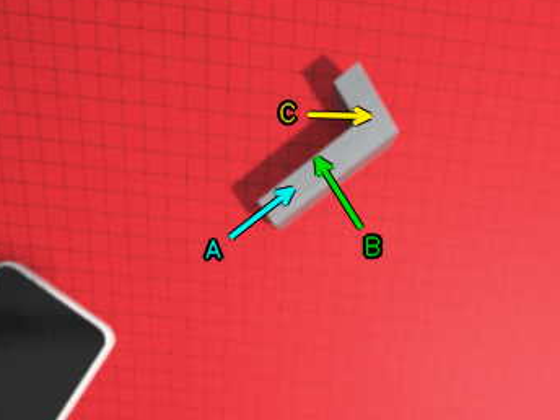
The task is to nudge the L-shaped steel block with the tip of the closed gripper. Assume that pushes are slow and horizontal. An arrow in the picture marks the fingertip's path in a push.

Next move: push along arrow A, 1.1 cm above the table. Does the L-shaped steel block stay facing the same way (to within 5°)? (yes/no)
yes
